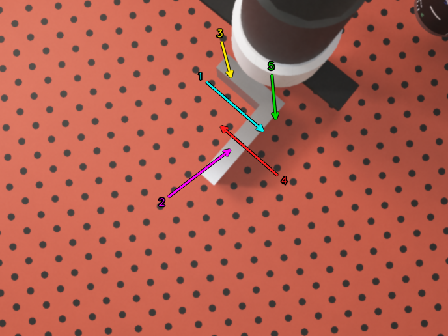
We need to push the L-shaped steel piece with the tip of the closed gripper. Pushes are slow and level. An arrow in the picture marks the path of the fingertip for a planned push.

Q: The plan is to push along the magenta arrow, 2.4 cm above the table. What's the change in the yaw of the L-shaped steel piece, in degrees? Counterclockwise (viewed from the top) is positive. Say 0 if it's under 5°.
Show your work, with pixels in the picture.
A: The push goes from [168, 196] to [229, 150].
In the picture, it goes mostly right.
The center of mass is at [242, 120].
The push's line passes below the center of mass.
Pushing right, below the center of mass, turns it counterclockwise.
Answer: 12
